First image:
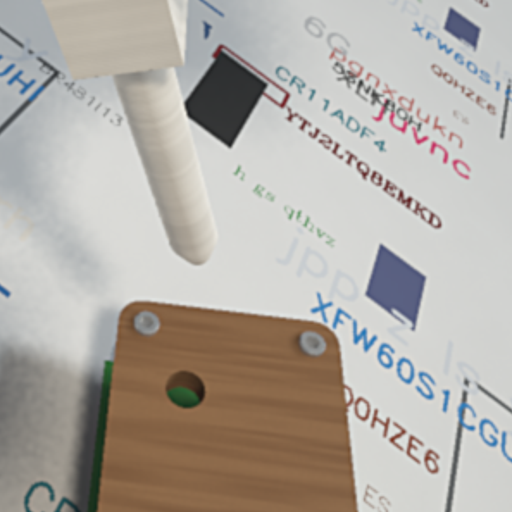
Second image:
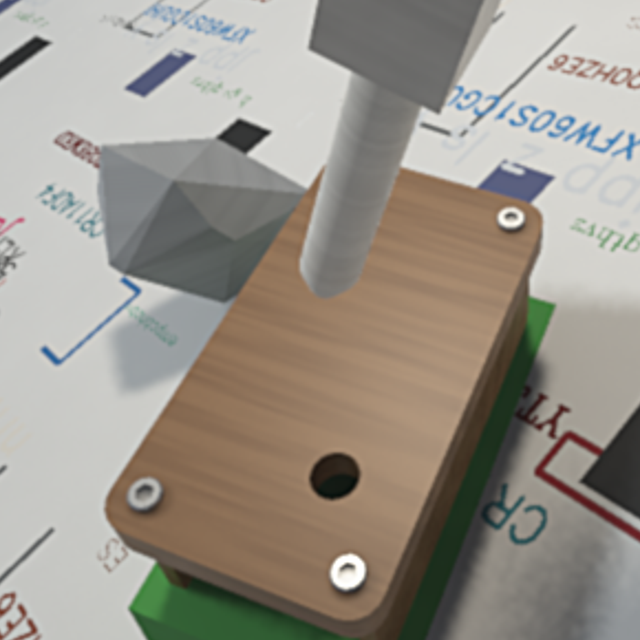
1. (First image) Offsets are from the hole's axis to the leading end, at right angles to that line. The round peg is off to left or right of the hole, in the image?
Left

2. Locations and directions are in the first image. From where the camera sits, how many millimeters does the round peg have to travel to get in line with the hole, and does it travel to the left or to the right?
3.0 mm, to the right

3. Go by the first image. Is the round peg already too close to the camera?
Yes

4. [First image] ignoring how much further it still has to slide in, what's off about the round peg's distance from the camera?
it's too close

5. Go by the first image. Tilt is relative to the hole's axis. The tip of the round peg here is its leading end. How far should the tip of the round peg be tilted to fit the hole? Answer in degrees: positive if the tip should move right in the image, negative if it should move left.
-17°

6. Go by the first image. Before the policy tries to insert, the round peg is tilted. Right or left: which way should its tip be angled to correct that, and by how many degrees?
Left, 17 degrees
